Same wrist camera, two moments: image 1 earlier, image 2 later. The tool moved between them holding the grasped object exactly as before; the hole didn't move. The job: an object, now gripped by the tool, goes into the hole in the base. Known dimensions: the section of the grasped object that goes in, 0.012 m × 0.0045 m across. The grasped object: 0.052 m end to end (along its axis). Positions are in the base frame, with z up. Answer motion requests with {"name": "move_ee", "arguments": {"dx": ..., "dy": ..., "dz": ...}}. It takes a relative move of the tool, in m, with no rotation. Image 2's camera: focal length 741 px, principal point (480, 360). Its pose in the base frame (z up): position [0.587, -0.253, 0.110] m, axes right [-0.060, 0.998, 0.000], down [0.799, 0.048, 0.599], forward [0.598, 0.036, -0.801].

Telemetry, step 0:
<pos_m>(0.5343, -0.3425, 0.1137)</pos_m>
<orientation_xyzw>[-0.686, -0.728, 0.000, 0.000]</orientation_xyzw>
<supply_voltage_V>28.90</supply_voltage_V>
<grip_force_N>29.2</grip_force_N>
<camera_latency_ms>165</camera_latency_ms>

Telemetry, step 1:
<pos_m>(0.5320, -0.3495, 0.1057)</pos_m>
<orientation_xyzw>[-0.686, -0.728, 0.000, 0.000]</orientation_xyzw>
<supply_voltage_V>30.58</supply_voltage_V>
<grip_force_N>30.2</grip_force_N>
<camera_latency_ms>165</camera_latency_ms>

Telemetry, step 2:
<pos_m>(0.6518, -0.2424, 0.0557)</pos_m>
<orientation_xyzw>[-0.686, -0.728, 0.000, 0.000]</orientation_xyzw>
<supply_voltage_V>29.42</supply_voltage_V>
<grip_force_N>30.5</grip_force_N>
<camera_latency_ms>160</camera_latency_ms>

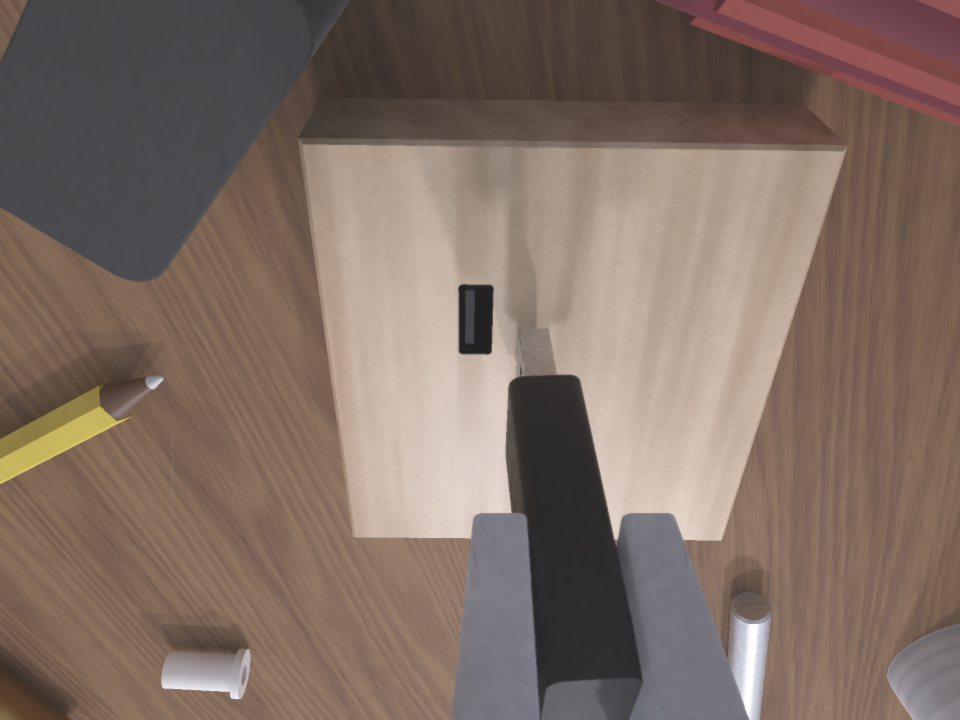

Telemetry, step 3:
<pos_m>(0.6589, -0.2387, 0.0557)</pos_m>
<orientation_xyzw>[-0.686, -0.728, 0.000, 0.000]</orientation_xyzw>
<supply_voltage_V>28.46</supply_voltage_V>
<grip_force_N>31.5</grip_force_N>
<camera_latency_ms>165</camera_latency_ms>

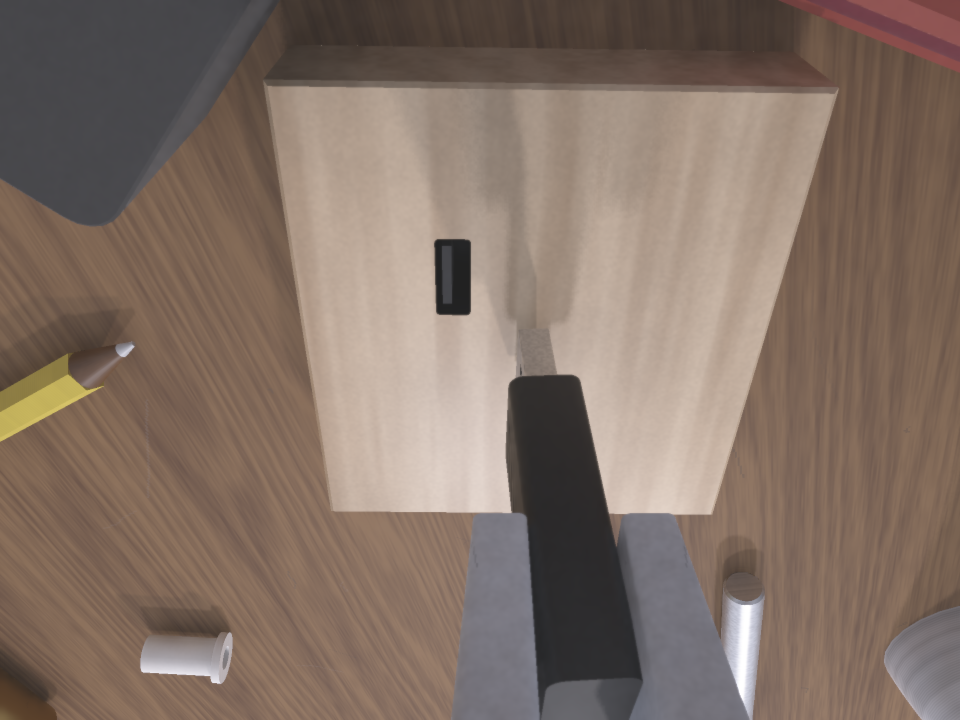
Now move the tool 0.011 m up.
{"name": "move_ee", "arguments": {"dx": 0.0000, "dy": 0.0000, "dz": 0.0110}}
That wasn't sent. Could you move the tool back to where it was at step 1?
{"name": "move_ee", "arguments": {"dx": -0.1269, "dy": -0.1108, "dz": 0.0500}}
